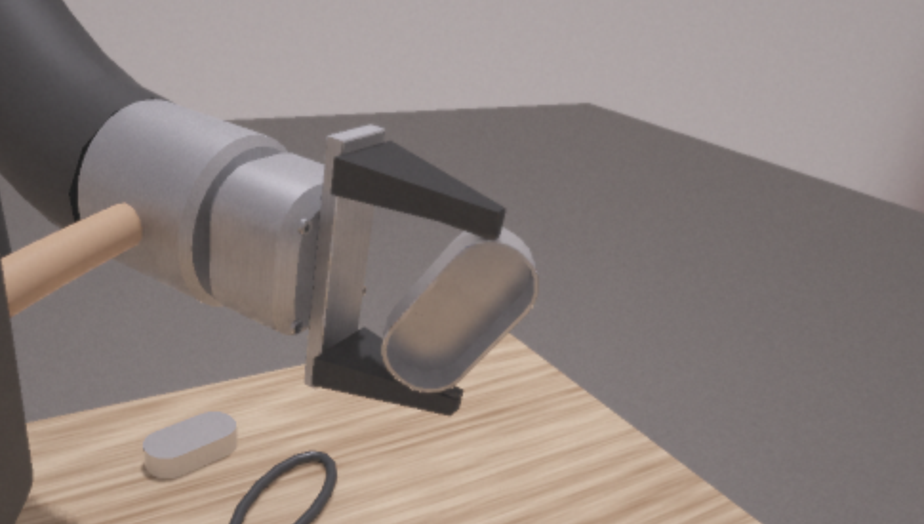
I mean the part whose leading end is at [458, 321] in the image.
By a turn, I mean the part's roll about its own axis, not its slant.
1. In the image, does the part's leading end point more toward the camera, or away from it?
Toward
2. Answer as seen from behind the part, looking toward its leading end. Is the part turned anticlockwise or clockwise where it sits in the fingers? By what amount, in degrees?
Anticlockwise, 30.3 degrees
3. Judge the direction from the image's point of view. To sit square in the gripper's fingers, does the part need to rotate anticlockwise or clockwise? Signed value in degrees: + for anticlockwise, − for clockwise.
30.3
